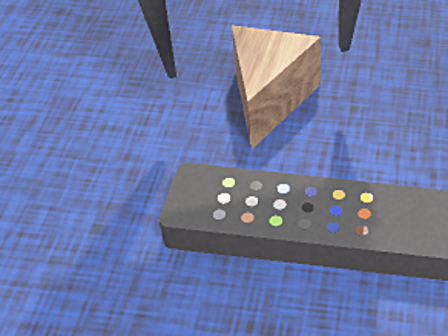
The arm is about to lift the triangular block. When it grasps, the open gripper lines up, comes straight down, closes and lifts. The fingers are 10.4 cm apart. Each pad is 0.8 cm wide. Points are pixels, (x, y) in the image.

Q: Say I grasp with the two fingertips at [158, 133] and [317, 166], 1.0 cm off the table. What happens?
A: The fingers miss it, and close on air.
